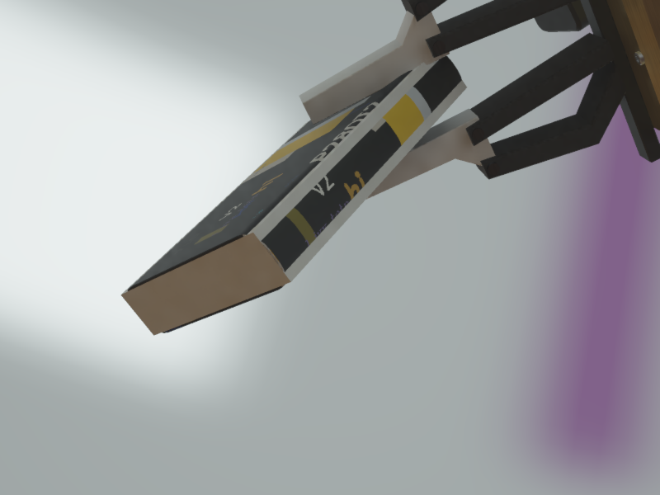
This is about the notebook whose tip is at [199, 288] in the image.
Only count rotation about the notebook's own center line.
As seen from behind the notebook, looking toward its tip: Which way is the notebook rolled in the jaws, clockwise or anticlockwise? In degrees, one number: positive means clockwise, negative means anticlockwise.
12

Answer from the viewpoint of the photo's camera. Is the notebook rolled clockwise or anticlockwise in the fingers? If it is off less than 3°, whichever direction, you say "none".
anticlockwise

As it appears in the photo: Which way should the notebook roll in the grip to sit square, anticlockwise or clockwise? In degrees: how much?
clockwise, 12°

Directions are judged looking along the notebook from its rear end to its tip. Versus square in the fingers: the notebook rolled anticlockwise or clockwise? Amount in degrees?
clockwise, 12°
